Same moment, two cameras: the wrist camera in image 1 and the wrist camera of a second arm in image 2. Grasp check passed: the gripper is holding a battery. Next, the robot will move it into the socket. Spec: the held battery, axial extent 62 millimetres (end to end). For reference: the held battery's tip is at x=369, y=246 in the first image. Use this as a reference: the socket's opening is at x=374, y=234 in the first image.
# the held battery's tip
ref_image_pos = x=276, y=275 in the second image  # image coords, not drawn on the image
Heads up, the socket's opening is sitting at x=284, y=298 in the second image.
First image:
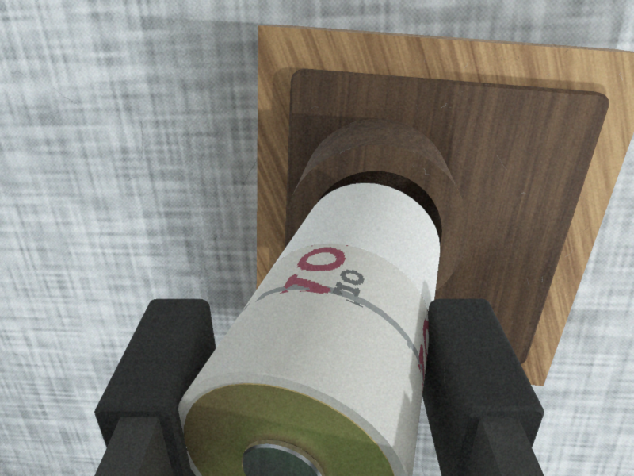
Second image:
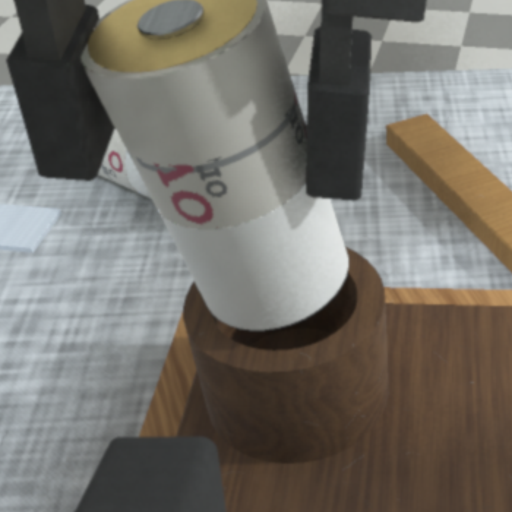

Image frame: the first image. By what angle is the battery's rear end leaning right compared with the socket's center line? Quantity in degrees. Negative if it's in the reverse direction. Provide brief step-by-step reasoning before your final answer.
Leading end at x=369, y=246
50 mm back along its center line: x=308, y=404
If it were straight, that would be at x=364, y=396
The difference has a component of 56.6 px left
At about 6.69 px/mm, that's 56.6 / 6.69 = 8.5 mm
Its rear end leans asin(8.5 / 50) = 10° that way, so its leading end points right
=> -10
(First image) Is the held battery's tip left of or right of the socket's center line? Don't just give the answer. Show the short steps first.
Leading end at x=369, y=246, socket at x=374, y=234
Gap along the axis ≈ 7.0 mm
Pushed straight in, it lands at x=370, y=234
Its miss has a component of 4.3 px left
Scale that way ≈ 3.95 px/mm
Offset = 4.3 / 3.95 = 1.1 mm
=> left
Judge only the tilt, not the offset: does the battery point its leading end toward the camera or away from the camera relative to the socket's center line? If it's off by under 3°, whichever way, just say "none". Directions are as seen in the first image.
toward
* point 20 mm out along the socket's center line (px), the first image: x=373, y=273
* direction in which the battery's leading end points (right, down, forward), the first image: [0.28, -0.47, 0.84]
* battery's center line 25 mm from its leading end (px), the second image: x=240, y=188
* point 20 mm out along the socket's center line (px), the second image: x=274, y=228
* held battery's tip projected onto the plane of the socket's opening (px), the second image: x=280, y=298
